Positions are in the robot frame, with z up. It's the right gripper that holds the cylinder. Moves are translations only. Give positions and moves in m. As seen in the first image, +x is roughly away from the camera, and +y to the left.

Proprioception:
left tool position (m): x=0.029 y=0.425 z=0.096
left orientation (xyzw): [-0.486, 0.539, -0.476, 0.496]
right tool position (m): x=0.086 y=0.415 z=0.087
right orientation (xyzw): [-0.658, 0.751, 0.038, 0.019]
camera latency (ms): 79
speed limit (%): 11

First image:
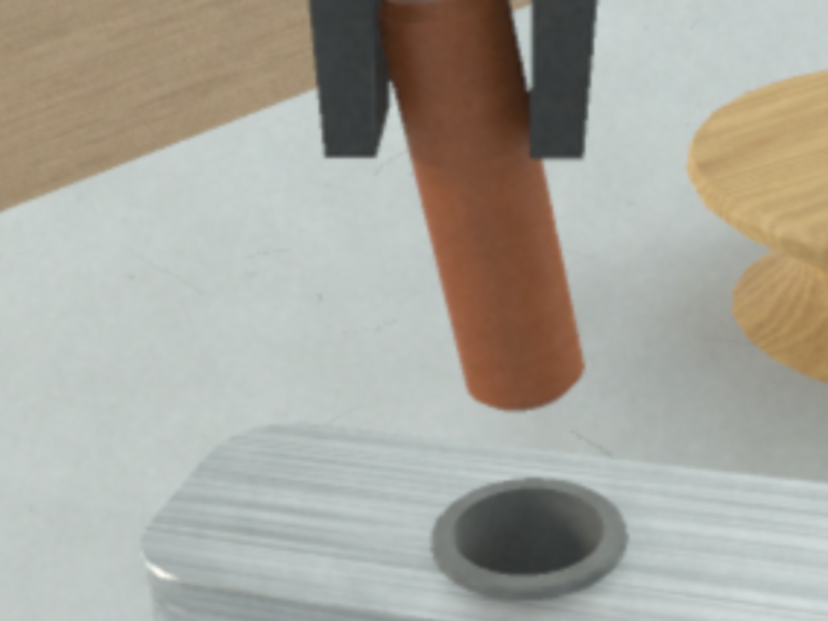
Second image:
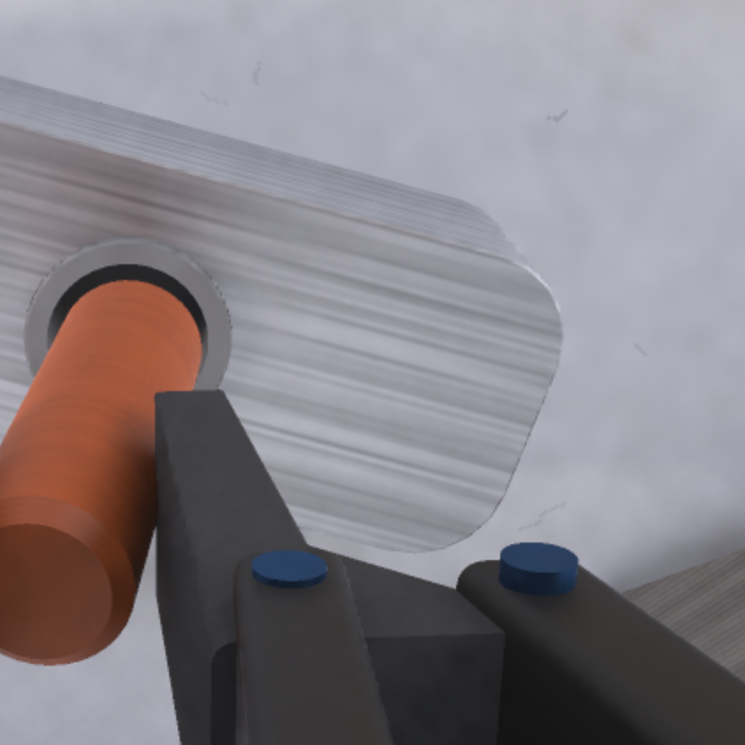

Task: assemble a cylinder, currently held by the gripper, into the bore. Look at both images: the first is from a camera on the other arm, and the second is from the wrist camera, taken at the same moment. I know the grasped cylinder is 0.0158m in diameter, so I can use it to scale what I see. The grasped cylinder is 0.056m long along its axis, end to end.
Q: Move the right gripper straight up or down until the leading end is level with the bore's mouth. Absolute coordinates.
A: x=0.086 y=0.415 z=0.068
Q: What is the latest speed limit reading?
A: 11%
